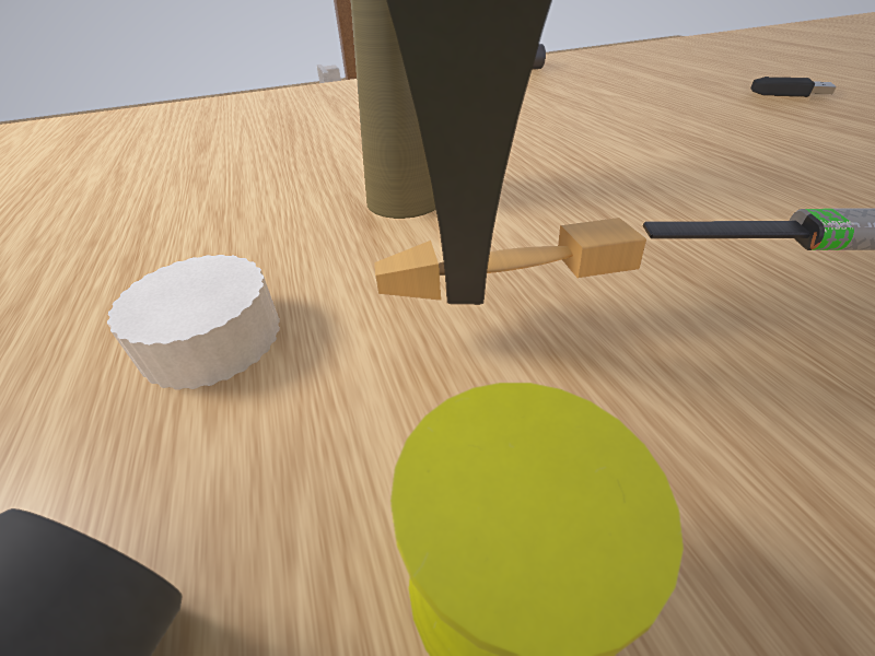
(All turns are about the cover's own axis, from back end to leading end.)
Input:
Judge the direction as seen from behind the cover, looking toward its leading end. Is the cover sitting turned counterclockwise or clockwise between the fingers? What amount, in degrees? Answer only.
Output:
4.7° counterclockwise
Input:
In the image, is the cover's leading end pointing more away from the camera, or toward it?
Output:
Away
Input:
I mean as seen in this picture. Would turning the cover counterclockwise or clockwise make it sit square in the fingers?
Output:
Clockwise
